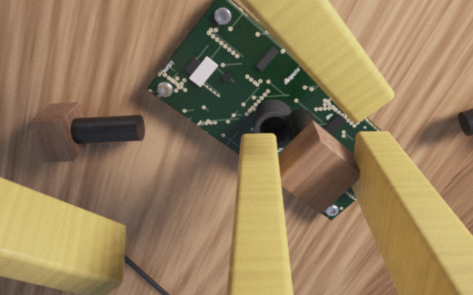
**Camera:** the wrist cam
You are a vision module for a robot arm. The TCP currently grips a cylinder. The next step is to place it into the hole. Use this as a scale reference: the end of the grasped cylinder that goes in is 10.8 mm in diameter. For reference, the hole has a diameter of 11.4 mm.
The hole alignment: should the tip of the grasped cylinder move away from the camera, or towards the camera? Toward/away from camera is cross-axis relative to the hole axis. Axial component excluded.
away
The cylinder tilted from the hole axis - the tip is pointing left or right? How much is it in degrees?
3° left
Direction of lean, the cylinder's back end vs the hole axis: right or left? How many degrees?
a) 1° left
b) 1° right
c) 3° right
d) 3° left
c
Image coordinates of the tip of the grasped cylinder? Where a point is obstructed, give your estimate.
(300, 122)
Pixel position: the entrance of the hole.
(274, 131)
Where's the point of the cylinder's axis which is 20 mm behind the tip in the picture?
(309, 147)
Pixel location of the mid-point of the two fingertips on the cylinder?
(314, 161)
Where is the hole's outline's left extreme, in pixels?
(259, 133)
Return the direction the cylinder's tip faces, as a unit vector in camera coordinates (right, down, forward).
[-0.07, -0.45, 0.89]
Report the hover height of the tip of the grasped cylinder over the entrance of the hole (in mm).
1.3
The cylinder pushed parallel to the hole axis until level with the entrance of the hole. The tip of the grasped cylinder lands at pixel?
(299, 120)
